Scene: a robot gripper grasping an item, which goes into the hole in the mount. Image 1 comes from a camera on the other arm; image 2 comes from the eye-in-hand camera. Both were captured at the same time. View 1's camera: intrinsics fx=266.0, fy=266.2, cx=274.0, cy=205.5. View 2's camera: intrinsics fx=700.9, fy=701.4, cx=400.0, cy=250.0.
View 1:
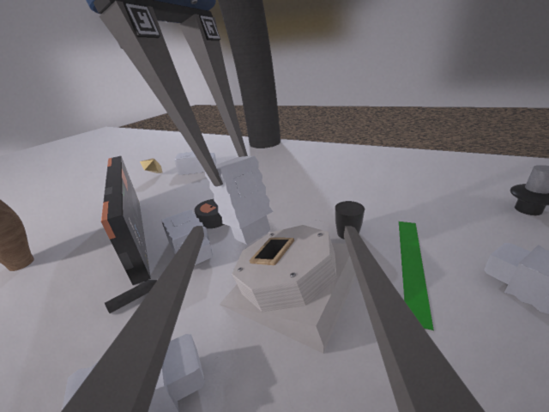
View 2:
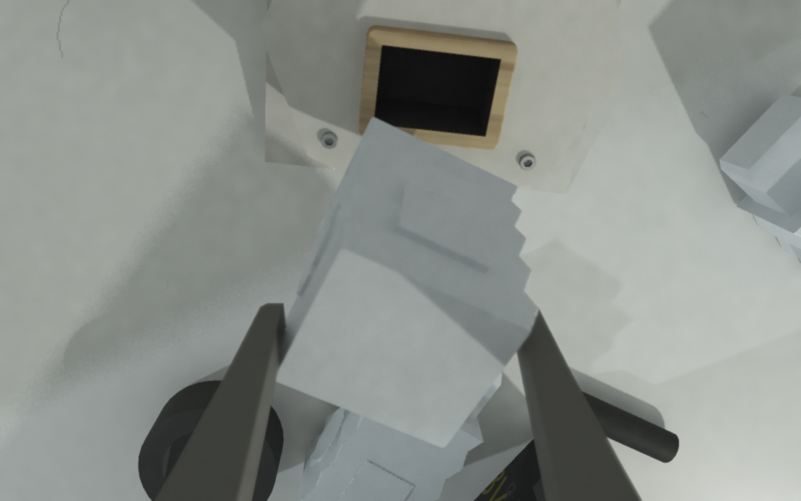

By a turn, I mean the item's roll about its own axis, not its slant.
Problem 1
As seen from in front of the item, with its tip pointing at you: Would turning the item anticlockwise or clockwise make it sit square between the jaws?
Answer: clockwise
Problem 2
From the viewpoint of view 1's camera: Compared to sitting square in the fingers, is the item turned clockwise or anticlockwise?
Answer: clockwise
